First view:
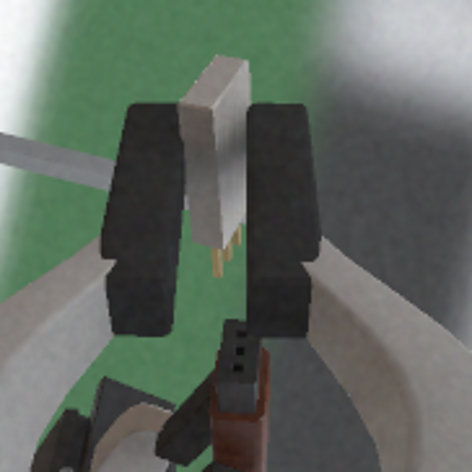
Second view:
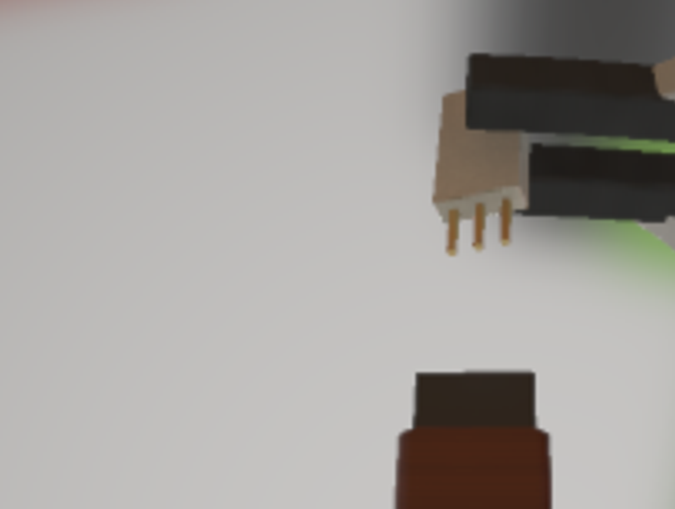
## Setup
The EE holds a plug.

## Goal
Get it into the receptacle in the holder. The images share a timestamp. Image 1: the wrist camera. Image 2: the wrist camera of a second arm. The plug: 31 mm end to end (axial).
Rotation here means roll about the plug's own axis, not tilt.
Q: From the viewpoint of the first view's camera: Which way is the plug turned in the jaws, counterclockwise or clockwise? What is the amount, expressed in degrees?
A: Clockwise, 21 deg
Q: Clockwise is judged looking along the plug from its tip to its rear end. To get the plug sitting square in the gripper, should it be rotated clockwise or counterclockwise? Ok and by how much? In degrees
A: Clockwise, 21 deg
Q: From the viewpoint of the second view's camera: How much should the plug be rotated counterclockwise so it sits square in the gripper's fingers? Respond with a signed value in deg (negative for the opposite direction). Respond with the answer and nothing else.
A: -21
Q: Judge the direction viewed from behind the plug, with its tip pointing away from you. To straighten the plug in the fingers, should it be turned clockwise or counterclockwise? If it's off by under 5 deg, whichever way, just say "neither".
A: Counterclockwise
